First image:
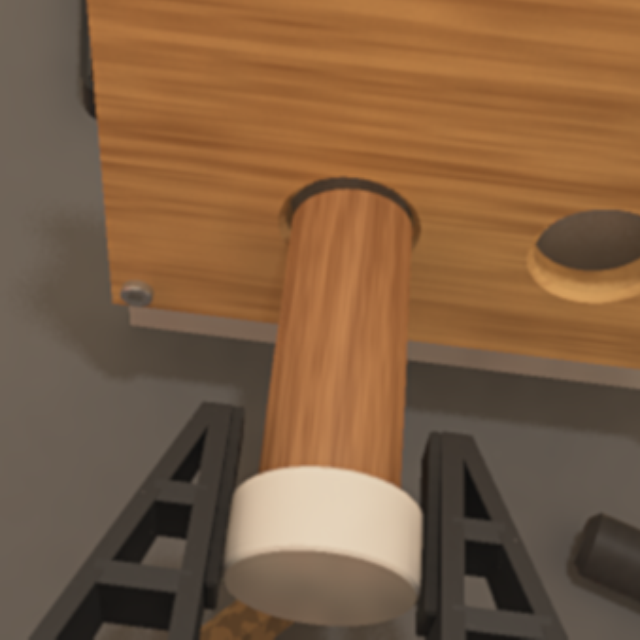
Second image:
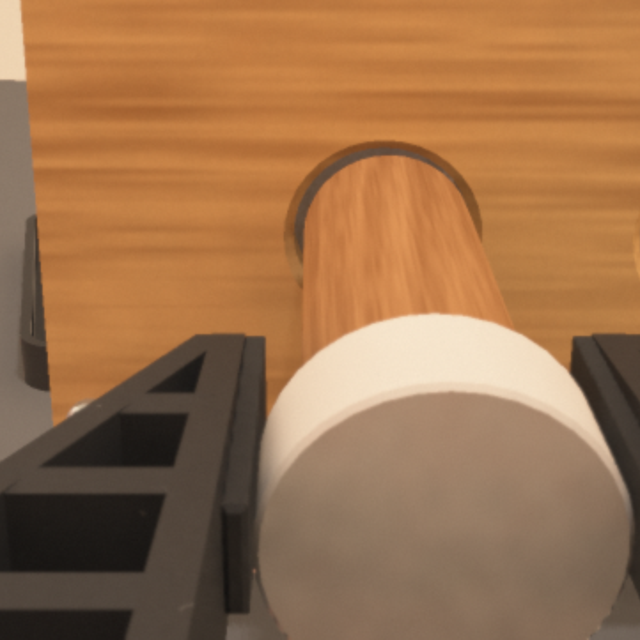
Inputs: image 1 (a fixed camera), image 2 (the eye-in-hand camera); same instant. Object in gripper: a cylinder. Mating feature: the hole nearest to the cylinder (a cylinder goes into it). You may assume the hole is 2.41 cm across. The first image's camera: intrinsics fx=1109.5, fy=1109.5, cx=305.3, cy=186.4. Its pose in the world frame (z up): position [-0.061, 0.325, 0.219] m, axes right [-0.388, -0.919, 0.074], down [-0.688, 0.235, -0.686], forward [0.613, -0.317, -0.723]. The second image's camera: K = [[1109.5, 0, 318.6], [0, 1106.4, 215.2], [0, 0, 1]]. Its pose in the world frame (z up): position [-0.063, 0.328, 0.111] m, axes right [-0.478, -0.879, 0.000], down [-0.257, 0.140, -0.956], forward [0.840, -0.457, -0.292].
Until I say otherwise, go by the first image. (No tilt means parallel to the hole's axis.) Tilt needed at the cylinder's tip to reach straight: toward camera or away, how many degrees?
Away, 3°

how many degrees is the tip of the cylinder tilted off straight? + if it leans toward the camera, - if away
+3°

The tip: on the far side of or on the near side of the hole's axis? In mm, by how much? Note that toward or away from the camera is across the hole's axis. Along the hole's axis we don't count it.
0.5 mm to the near side

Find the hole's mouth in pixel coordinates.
[349, 227]

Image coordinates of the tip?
[352, 228]

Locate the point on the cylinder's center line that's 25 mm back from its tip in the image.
[341, 342]

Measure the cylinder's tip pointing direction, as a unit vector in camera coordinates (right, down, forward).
[0.10, -0.75, 0.65]

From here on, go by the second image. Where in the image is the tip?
[387, 235]

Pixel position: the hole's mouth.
[383, 236]

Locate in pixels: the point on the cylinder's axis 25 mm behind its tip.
[401, 314]

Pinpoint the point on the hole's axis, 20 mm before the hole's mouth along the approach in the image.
[392, 289]

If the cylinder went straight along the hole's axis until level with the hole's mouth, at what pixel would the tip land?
[387, 233]

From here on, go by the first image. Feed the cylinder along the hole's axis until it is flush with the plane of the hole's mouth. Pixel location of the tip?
[352, 225]
